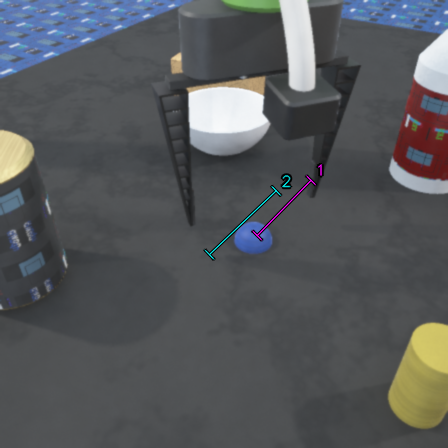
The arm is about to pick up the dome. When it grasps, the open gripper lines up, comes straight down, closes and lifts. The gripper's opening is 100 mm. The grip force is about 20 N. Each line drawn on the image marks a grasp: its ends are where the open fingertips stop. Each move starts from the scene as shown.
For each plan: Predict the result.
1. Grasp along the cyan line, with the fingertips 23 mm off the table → The fingers miss it, and close on air.
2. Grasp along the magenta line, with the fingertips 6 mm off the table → A finger hits the dome on the way in.
